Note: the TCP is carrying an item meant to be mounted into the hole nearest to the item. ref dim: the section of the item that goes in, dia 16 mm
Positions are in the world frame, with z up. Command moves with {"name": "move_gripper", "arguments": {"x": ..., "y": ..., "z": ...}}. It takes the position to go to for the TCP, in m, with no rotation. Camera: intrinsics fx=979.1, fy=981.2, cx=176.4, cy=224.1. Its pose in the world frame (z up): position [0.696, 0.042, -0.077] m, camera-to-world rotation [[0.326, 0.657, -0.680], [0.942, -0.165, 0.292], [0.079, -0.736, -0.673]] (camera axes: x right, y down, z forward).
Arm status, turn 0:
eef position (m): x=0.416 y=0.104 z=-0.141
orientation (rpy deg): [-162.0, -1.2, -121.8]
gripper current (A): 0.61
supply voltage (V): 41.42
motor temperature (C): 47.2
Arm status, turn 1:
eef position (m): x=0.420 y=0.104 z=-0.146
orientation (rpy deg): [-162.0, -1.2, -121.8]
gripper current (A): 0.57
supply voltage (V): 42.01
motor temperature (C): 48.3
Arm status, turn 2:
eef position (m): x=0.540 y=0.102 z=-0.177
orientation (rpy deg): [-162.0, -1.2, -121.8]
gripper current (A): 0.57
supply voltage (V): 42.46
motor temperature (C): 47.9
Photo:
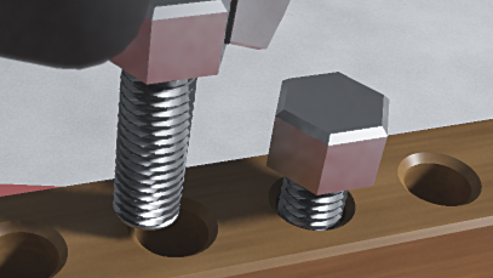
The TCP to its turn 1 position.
{"name": "move_gripper", "arguments": {"x": 0.420, "y": 0.104, "z": -0.146}}
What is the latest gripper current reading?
0.57 A
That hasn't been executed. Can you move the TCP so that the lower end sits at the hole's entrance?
{"name": "move_gripper", "arguments": {"x": 0.543, "y": 0.108, "z": -0.181}}
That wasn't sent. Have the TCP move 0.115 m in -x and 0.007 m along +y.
{"name": "move_gripper", "arguments": {"x": 0.425, "y": 0.109, "z": -0.177}}
